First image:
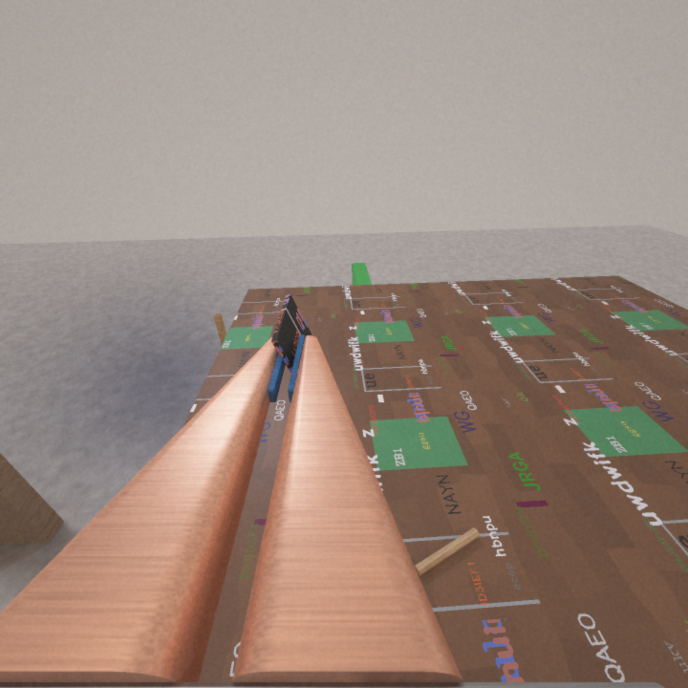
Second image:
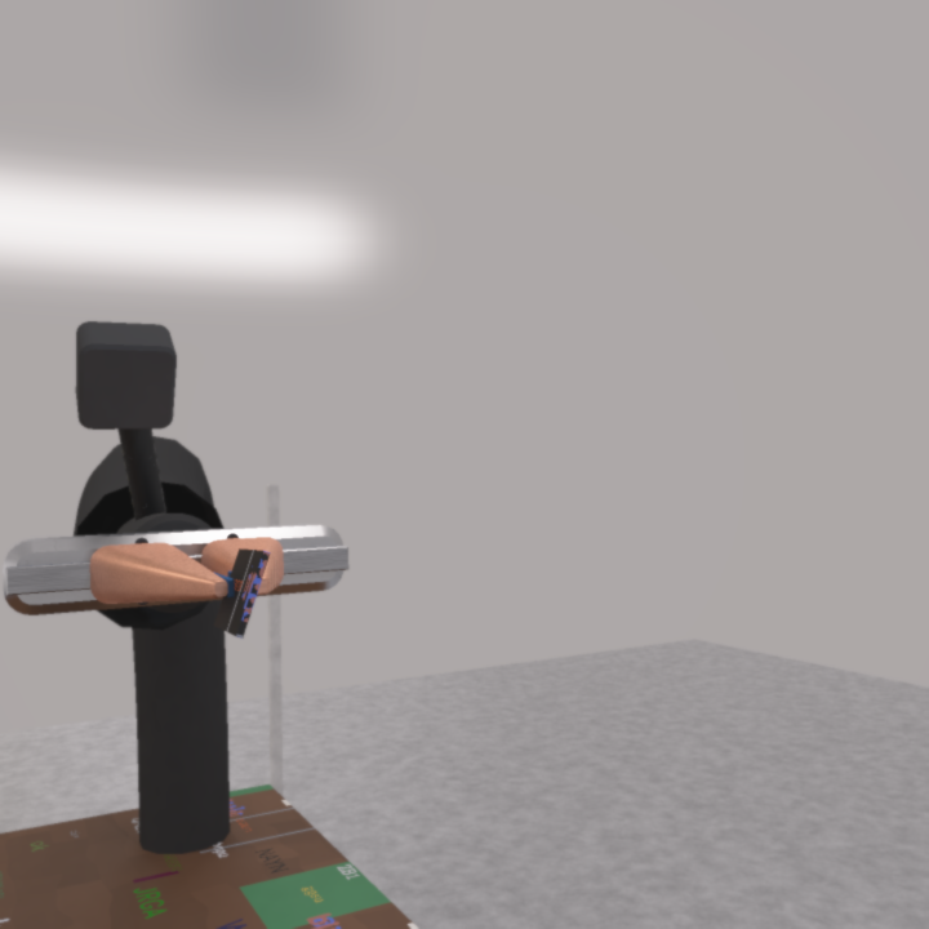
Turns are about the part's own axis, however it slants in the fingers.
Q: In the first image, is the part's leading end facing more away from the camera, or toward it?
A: Away
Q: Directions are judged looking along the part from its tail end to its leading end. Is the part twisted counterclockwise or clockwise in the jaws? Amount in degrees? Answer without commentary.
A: 20° counterclockwise
